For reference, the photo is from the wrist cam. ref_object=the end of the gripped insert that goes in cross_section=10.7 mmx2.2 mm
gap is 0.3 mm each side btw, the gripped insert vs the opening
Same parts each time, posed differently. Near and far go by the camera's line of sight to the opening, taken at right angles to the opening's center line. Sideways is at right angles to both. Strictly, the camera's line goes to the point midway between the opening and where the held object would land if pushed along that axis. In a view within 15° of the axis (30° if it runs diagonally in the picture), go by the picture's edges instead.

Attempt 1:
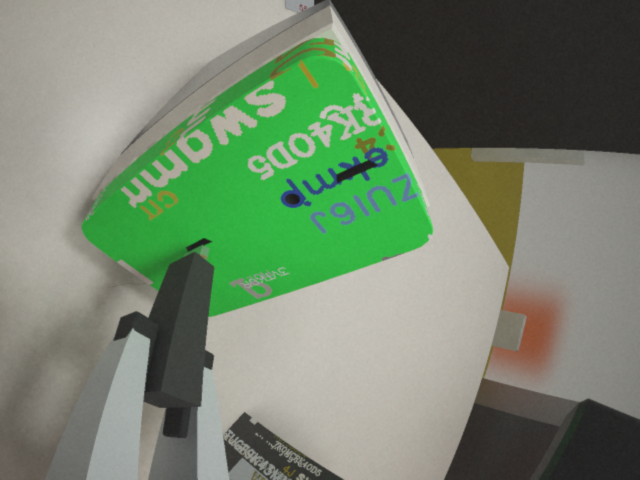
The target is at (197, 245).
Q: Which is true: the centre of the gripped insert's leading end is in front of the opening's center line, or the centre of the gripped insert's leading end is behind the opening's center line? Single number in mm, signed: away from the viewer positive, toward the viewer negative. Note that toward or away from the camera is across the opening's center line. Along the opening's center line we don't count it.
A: 0.0
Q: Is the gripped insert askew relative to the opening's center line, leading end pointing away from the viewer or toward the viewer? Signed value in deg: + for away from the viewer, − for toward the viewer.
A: 0
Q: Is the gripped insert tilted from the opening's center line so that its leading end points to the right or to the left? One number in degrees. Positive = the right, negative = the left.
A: 0
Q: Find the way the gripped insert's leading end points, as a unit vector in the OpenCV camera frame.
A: [0.00, -0.75, 0.66]

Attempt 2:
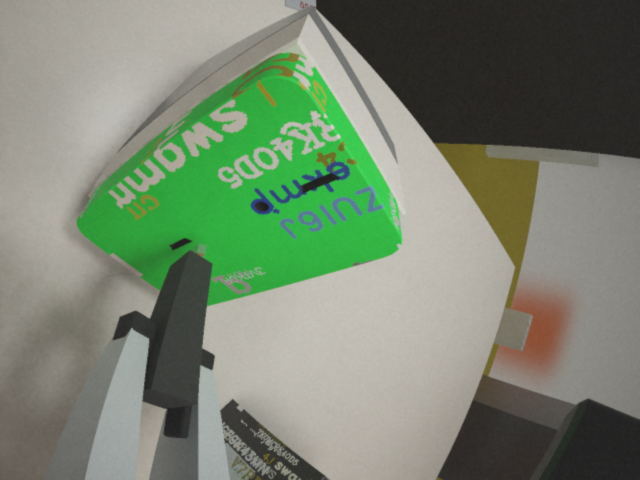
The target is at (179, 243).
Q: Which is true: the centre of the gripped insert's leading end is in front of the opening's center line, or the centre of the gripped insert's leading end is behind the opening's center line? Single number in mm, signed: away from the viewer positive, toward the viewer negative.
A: -8.5
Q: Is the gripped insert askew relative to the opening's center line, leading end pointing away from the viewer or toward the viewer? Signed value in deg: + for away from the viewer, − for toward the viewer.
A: 3
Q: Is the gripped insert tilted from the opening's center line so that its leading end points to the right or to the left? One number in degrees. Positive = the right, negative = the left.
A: -2
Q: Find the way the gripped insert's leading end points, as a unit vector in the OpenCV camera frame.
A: [0.00, -0.75, 0.66]

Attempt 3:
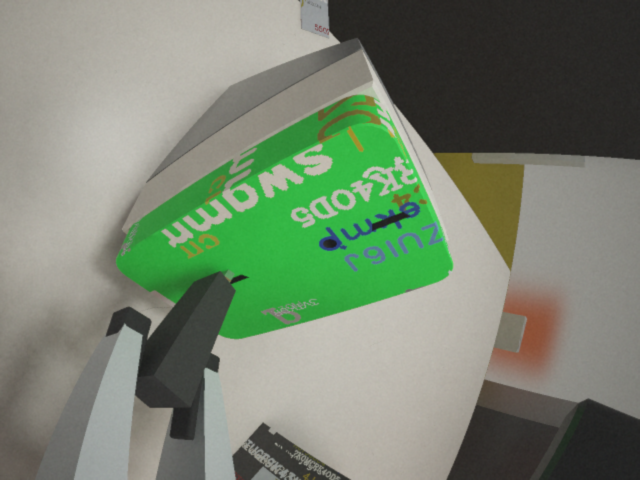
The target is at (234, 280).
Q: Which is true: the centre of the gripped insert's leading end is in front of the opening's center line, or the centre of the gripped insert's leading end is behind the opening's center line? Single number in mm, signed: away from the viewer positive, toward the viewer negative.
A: -1.9
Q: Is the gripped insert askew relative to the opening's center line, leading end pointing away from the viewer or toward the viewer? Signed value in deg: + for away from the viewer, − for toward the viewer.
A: 12
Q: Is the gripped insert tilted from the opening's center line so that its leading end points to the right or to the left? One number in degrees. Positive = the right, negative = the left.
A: 14
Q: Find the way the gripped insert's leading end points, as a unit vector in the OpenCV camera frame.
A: [0.17, -0.53, 0.83]

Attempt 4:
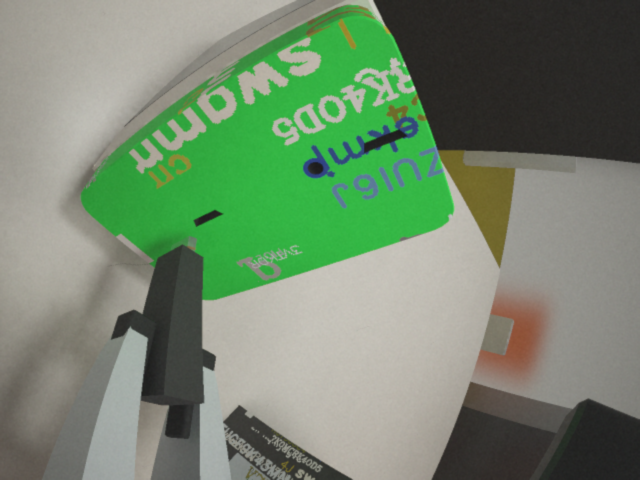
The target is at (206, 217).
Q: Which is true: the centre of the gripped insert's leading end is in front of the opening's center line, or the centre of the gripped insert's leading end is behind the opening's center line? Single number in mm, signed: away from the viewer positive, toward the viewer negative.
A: 8.7
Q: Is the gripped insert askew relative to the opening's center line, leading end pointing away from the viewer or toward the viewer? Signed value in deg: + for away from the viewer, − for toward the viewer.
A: -4
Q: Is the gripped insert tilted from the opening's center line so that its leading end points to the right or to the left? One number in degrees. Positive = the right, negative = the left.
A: -7
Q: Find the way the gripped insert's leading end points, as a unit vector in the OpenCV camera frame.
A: [-0.07, -0.81, 0.58]

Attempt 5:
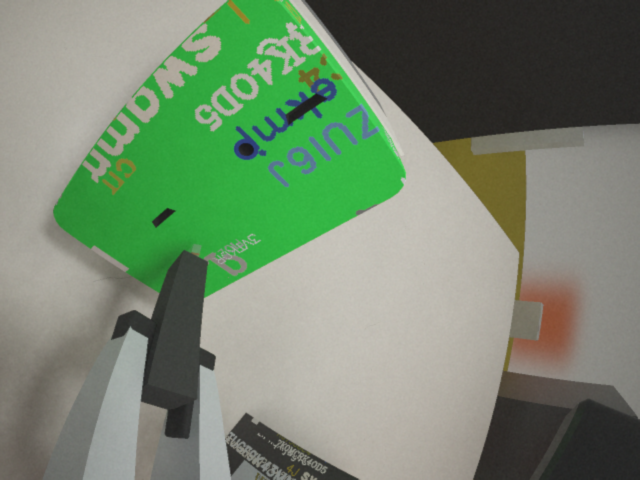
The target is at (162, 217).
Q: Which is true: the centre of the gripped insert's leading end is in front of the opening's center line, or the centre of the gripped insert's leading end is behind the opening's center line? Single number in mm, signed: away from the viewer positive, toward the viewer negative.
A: 5.8
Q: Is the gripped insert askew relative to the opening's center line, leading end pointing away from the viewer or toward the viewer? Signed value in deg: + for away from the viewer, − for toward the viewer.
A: 0
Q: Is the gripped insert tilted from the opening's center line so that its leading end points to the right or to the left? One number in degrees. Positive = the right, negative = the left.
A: 0
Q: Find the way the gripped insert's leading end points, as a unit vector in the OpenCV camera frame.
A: [-0.05, -0.72, 0.69]

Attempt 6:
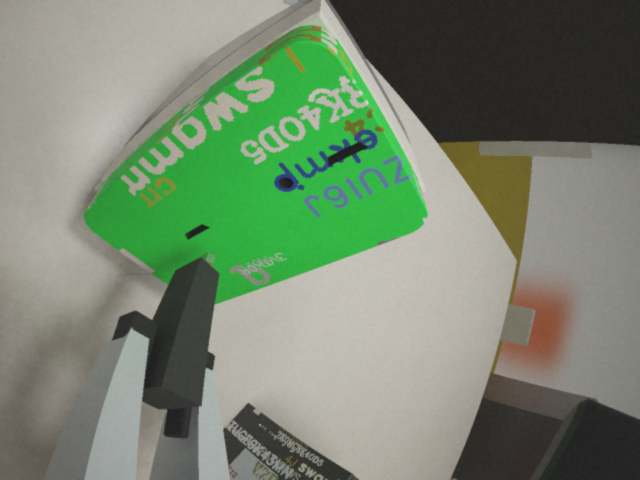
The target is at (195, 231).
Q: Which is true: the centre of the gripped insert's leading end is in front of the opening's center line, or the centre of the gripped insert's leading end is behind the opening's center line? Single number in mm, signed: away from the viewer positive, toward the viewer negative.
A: 3.2
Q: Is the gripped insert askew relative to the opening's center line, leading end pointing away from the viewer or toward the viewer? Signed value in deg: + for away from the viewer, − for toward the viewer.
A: 5
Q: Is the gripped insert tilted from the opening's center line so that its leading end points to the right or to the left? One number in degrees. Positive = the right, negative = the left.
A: 3
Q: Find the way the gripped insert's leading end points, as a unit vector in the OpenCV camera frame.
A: [0.01, -0.68, 0.73]

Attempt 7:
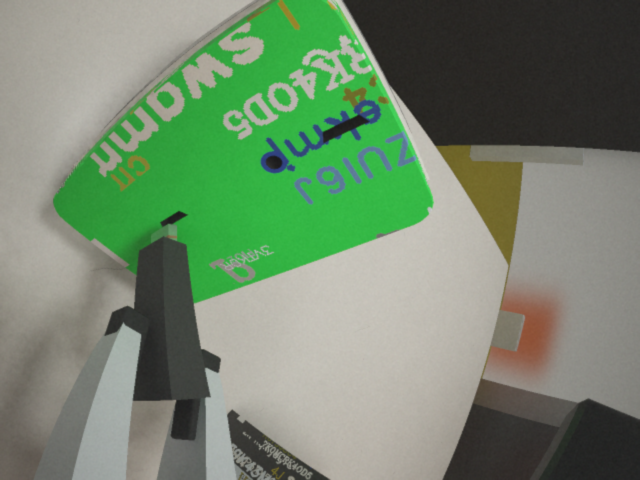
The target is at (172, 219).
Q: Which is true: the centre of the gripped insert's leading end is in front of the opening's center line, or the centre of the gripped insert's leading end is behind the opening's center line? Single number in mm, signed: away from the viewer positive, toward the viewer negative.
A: 3.2
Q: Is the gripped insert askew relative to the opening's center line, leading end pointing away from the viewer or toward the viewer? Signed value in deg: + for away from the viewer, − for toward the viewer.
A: -9
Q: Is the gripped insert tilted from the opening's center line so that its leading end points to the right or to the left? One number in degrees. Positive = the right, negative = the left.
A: -18
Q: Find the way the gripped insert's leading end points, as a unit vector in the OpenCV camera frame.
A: [-0.18, -0.90, 0.39]

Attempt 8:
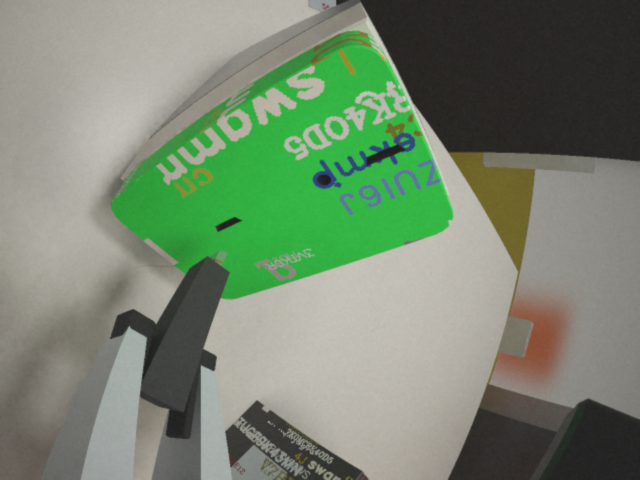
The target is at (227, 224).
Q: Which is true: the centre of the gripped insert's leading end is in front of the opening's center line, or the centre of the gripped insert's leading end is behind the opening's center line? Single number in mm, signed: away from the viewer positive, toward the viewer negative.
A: 1.6
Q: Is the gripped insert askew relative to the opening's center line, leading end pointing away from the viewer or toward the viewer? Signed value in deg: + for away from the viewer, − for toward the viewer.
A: -4
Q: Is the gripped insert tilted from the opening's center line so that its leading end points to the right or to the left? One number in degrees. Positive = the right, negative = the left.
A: 9
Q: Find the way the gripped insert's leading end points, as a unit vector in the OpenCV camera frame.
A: [0.22, -0.73, 0.65]
